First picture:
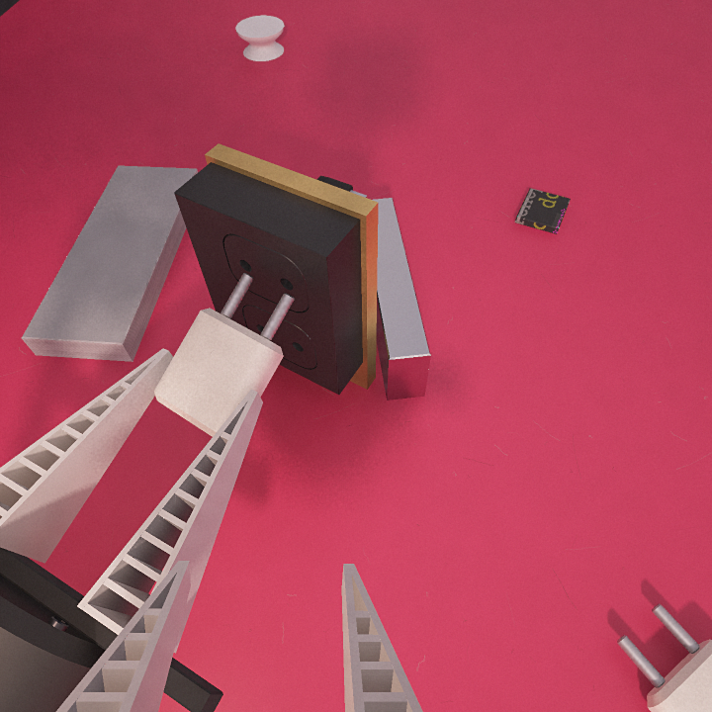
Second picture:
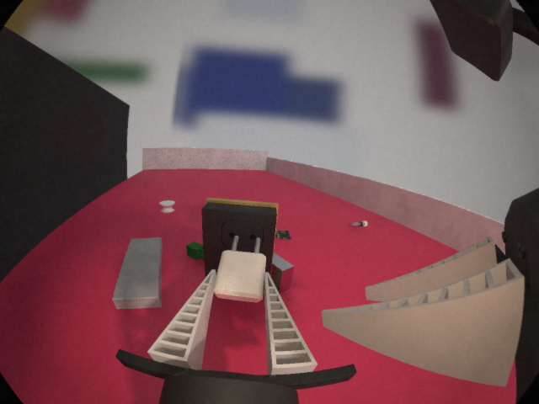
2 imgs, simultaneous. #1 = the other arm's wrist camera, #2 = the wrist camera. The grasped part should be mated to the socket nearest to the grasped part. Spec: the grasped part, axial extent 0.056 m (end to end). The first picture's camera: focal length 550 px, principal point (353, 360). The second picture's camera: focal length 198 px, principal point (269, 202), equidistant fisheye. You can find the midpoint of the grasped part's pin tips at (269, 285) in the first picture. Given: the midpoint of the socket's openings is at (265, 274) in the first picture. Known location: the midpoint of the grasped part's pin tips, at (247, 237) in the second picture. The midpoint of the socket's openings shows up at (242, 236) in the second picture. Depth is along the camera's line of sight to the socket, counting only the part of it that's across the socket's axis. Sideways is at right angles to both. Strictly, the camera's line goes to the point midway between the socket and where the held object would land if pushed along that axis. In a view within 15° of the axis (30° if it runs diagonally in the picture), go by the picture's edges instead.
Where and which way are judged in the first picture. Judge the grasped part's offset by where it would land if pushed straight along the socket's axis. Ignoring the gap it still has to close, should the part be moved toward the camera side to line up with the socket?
No

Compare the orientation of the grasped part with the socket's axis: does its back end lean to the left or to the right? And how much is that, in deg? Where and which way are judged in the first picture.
right, 13 deg

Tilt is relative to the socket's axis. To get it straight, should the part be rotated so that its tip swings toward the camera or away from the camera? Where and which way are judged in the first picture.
Away from the camera
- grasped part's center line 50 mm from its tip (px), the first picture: (200, 405)
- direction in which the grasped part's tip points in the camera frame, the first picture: [0.48, -0.87, 0.06]
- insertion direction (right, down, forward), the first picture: [0.52, -0.70, 0.49]
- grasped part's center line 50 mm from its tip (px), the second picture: (238, 290)
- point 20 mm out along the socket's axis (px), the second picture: (239, 246)
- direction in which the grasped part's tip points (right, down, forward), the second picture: [0.06, -0.66, 0.75]
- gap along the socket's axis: 4.5 mm
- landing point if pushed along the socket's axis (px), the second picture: (247, 235)
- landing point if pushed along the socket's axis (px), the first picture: (276, 277)

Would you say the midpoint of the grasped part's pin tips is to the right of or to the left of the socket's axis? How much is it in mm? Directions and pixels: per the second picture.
right, 4.7 mm

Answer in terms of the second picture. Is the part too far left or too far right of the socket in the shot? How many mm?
Right, 4.7 mm
